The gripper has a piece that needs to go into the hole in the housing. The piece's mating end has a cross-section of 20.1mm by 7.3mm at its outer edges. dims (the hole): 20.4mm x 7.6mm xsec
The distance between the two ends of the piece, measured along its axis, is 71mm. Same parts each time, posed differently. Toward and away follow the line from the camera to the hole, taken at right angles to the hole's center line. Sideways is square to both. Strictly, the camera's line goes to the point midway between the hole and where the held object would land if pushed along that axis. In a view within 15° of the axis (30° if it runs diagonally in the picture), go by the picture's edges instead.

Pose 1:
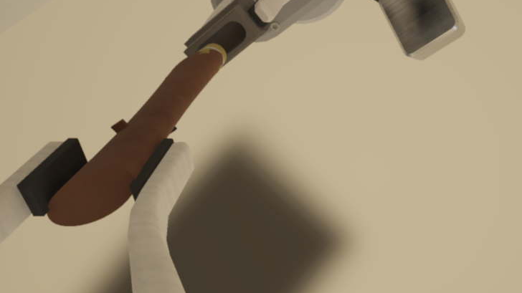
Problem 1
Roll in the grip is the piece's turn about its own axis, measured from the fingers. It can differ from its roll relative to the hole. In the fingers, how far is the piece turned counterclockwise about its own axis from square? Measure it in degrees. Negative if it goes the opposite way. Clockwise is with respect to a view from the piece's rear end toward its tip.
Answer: 32

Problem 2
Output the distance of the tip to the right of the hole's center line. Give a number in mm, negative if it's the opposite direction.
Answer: -5.3

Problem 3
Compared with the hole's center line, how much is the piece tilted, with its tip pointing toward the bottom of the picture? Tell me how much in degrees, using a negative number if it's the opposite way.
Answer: -3

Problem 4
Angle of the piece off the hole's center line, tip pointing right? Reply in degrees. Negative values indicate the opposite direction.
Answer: 4

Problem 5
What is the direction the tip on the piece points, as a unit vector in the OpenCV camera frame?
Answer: [-0.02, -0.57, 0.82]

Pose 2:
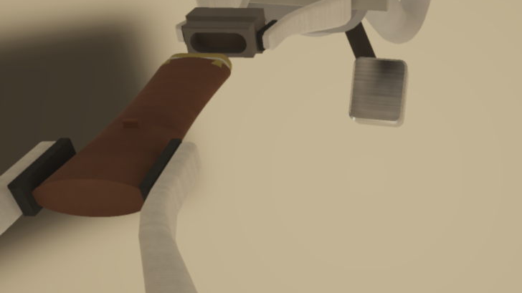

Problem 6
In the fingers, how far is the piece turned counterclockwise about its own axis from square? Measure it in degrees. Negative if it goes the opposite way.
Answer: 0

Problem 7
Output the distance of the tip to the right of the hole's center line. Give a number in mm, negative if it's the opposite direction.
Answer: 0.0

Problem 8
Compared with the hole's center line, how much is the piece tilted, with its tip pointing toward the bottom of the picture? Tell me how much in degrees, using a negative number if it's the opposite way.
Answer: 0

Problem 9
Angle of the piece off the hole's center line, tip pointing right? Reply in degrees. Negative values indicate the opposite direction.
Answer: 0

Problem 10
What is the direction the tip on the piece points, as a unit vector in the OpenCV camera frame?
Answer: [-0.02, -0.57, 0.82]

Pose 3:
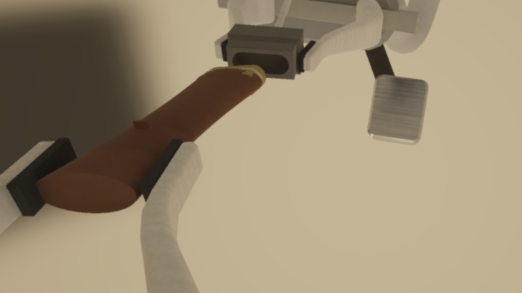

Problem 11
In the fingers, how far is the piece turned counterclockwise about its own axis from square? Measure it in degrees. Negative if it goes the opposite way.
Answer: 7

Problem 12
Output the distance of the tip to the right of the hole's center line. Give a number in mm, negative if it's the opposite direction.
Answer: -4.5

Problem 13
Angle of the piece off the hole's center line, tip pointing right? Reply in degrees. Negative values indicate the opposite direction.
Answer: 11

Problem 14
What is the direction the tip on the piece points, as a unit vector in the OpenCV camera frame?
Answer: [0.15, -0.51, 0.85]

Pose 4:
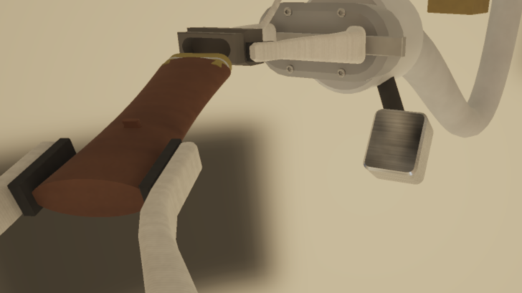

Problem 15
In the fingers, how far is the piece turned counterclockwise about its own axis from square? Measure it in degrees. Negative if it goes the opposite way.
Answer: 0

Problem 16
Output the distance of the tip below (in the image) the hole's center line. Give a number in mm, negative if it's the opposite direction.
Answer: 4.9

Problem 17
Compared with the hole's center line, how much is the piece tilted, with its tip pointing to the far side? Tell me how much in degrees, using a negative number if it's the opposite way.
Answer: 11

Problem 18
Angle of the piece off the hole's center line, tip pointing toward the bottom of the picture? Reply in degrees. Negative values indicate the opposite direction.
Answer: -17

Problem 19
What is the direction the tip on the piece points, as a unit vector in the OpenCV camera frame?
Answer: [-0.02, -0.57, 0.82]

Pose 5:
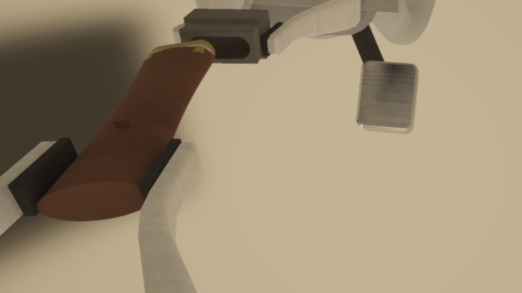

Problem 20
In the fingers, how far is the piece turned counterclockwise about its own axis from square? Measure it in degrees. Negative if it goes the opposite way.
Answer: 8

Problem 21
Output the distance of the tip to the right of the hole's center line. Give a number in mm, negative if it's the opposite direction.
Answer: -9.3

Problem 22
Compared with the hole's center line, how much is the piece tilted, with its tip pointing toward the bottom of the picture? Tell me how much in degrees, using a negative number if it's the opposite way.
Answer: -4

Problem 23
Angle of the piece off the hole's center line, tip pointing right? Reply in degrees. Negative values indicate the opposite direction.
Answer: -4

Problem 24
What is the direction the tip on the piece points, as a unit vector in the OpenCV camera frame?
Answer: [-0.09, -0.62, 0.78]

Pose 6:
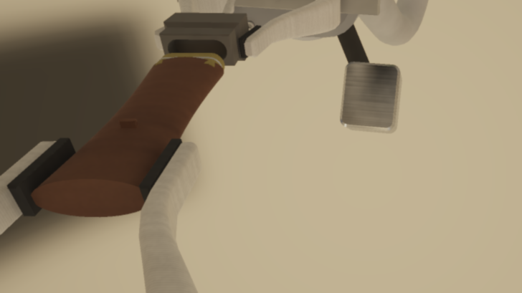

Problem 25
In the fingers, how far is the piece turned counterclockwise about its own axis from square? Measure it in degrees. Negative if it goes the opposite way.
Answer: 0

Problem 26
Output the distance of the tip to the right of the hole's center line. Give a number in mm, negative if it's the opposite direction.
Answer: 2.6

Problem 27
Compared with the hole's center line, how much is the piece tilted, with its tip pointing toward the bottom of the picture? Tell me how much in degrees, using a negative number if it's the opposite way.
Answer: 0

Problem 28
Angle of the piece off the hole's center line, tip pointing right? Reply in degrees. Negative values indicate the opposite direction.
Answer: -2

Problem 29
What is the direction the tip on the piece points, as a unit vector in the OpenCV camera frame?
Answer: [-0.06, -0.57, 0.82]

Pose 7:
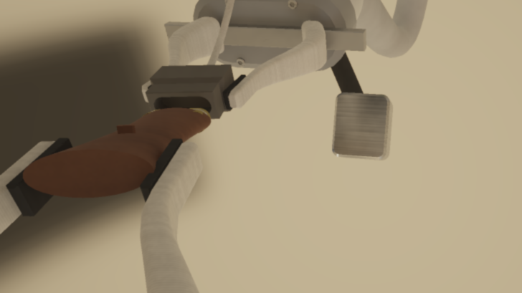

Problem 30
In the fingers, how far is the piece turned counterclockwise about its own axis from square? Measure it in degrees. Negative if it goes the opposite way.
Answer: 1

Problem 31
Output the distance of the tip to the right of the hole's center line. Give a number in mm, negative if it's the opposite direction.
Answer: 1.8

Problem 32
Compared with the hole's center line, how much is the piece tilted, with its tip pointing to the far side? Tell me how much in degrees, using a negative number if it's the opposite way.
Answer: 20

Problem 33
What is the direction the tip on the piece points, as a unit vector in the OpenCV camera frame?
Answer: [-0.18, -0.26, 0.95]

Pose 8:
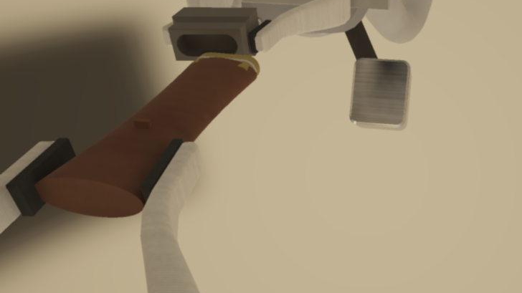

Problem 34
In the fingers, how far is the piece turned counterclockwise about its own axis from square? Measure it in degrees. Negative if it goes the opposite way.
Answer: -1

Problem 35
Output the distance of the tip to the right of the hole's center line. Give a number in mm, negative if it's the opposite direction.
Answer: 9.8

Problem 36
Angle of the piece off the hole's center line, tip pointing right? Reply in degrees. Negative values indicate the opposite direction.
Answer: 8

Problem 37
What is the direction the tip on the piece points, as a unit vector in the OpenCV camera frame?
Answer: [0.12, -0.57, 0.81]
